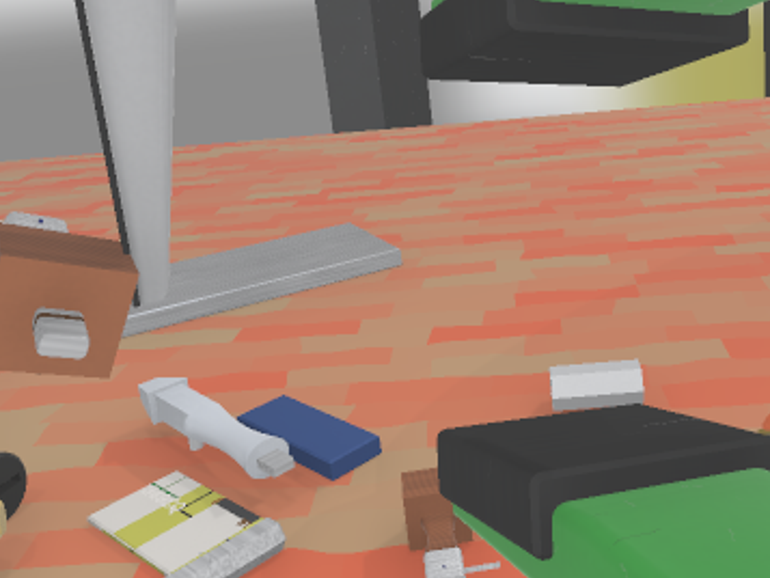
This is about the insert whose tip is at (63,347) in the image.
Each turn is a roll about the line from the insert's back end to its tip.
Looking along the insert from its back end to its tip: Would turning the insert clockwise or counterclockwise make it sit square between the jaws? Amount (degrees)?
24° clockwise
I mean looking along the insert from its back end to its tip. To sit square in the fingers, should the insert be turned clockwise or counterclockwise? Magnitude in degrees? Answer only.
24° clockwise
